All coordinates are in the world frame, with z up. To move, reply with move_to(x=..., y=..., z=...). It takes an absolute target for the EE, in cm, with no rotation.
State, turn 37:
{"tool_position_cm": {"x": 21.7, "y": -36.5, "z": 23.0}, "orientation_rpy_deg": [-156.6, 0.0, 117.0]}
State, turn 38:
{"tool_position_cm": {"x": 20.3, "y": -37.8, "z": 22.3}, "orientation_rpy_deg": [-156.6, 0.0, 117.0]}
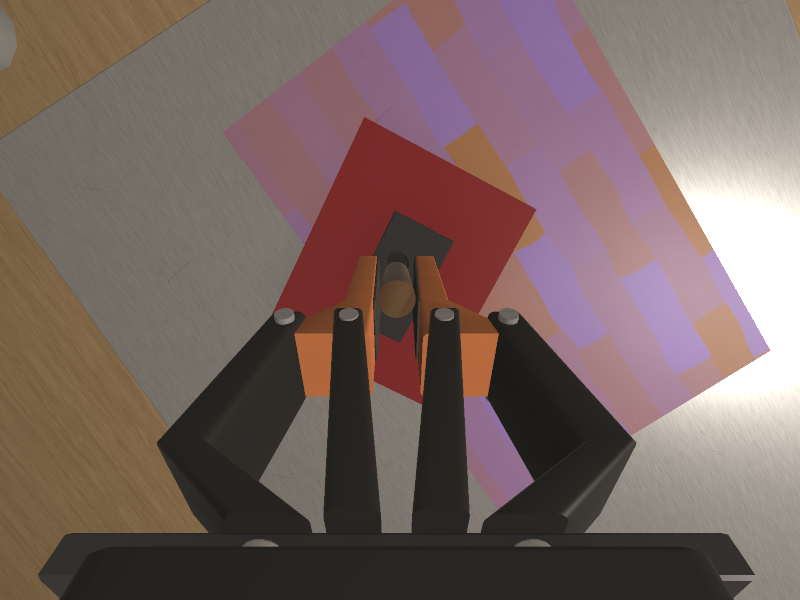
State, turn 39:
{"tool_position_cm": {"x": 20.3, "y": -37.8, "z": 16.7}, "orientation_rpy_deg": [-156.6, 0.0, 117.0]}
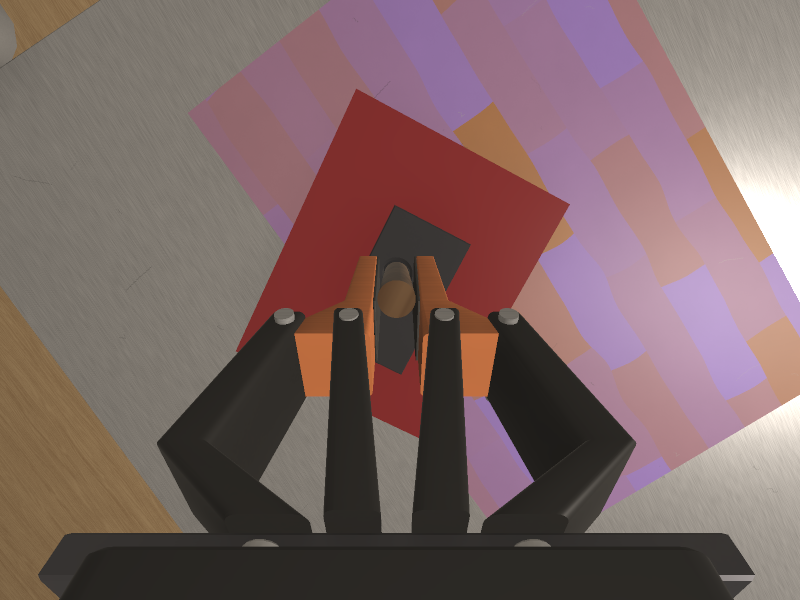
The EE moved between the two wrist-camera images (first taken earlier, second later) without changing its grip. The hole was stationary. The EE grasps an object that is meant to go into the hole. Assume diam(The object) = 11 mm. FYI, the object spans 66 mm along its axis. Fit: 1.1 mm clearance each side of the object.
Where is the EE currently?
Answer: {"x": 20.3, "y": -37.8, "z": 16.7}
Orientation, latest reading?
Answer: [-156.6, 0.0, 117.0]
